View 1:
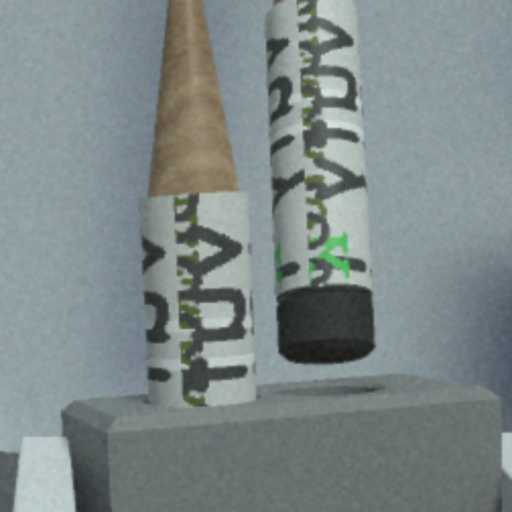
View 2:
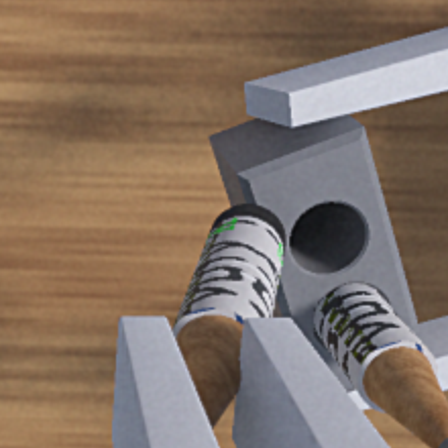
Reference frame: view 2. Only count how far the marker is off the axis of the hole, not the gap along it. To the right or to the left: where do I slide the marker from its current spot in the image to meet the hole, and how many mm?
To the right, 16.0 mm
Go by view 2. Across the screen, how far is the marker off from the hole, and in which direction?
16.0 mm to the left
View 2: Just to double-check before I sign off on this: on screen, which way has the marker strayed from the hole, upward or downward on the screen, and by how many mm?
Upward, 1.3 mm
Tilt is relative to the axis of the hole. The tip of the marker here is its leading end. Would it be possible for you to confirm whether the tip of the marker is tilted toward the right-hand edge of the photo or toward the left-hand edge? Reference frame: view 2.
It is tilted toward the right-hand edge.
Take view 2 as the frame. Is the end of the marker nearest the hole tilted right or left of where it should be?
right
